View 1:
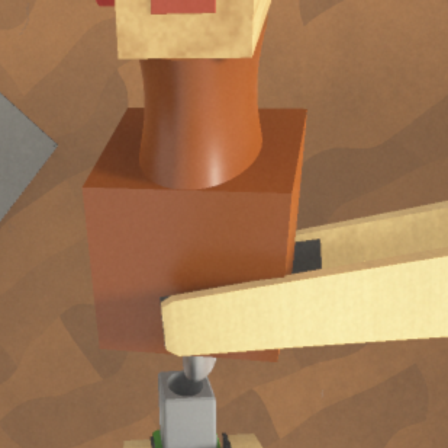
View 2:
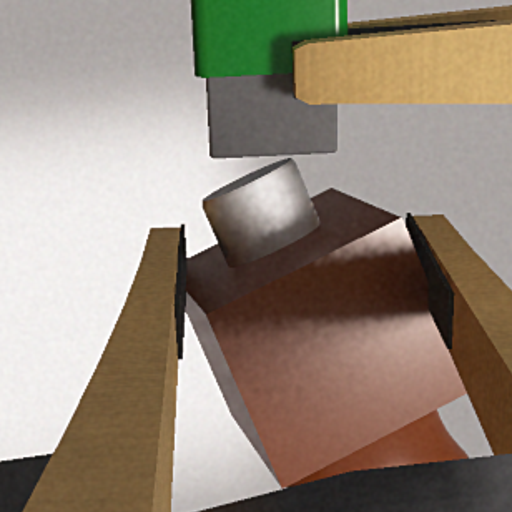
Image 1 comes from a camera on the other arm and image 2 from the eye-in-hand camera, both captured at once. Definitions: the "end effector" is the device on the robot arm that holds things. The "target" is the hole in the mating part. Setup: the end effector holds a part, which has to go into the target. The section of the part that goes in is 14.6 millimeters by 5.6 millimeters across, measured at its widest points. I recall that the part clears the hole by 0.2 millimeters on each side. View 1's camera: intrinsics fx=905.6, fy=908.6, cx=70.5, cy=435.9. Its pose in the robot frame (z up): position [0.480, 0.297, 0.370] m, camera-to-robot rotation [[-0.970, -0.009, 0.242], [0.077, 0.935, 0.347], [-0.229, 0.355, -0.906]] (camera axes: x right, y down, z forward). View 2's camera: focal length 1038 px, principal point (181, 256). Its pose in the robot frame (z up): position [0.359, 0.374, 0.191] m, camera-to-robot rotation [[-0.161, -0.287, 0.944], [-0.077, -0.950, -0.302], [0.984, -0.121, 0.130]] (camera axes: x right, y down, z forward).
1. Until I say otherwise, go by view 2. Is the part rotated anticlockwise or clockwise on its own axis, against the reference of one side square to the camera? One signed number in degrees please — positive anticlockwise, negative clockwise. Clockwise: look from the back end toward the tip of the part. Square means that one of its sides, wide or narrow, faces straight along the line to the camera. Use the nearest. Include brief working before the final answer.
Across its tip, its midline runs from (203, 200) to (289, 158)
Square to the camera, that would run from (202, 198) to (291, 159)
So it's rolled about 11° clockwise
So: -11

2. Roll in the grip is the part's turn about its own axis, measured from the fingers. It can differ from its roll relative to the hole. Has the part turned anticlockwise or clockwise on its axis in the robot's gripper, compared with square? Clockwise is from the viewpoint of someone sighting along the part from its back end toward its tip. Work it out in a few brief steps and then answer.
Across its tip, its midline runs from (203, 200) to (289, 158)
Square in the fingers, that would run from (202, 197) to (292, 160)
So it's rolled about 14° clockwise
So: Clockwise

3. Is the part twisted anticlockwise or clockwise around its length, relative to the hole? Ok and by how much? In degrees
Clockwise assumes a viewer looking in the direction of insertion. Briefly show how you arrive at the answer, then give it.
Across its tip, its midline runs from (203, 200) to (289, 158)
Matched to the hole, that would run from (202, 197) to (292, 160)
So it's rolled about 14° clockwise
So: 14 degrees clockwise

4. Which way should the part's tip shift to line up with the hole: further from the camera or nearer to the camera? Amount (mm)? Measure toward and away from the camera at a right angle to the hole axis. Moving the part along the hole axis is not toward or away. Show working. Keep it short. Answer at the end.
View 2: tip at (246, 179), hole at (272, 150)
View 1: tip at (200, 357), hole at (185, 383)
Let g be the gap along the axis, d the offset away from view 2's camera, and s the offset to the right in view 2
s ≈ -3.7 mm
In view 2 it looks 3.9 mm out along the axis: 0.98 g - 0.2 d = 3.9
In view 1 it looks 2.8 mm across the axis (right is positive): -0.99 d + 0.1 s = 2.8
Solving: g = 3.3 mm, d = -3.2 mm
So: 3.2 mm further

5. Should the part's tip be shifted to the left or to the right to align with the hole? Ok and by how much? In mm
3.7 mm right

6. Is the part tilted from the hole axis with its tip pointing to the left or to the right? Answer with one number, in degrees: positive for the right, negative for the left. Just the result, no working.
-20

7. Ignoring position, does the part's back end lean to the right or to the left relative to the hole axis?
Right
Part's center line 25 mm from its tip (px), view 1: (200, 223)
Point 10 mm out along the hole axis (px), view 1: (183, 325)
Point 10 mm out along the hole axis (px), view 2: (274, 218)
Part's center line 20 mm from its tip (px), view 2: (299, 303)
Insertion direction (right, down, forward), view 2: [-0.06, -0.95, -0.30]
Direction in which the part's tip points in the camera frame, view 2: [-0.40, -0.88, -0.27]
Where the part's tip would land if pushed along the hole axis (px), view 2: (245, 156)
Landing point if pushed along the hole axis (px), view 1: (201, 376)

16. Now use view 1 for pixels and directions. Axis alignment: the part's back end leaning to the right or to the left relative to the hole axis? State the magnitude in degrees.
1 degree right

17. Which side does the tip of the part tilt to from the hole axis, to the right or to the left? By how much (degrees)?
1 degree left

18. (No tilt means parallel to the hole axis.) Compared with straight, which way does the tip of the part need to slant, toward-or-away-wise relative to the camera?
Toward the camera

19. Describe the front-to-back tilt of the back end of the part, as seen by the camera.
Leaning toward the camera
